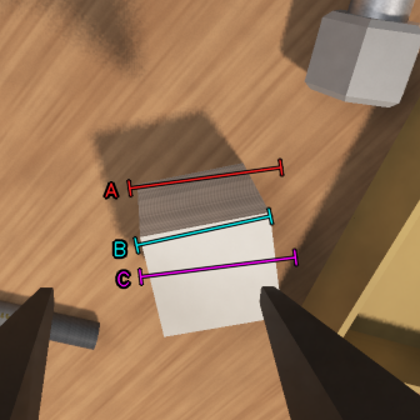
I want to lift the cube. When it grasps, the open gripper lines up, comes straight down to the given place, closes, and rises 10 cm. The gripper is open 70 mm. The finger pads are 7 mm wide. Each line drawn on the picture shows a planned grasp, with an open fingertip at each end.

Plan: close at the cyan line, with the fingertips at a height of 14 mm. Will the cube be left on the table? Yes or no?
No
